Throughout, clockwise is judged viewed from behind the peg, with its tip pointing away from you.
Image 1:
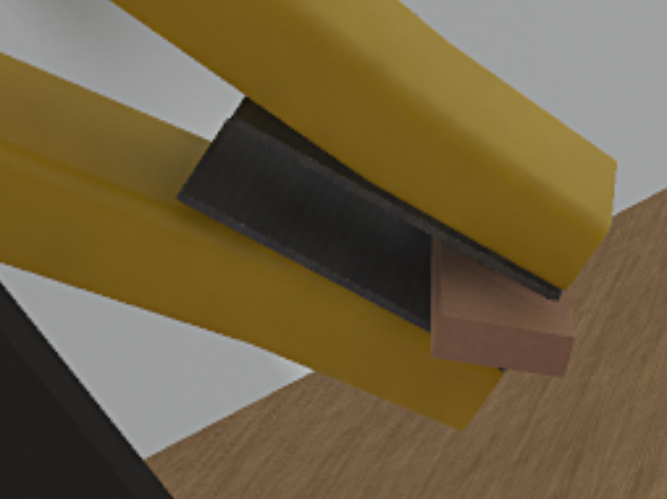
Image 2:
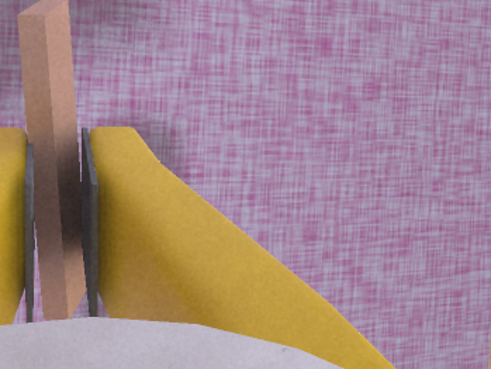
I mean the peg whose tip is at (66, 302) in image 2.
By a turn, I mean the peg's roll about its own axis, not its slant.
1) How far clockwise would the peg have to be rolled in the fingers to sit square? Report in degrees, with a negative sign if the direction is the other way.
-18
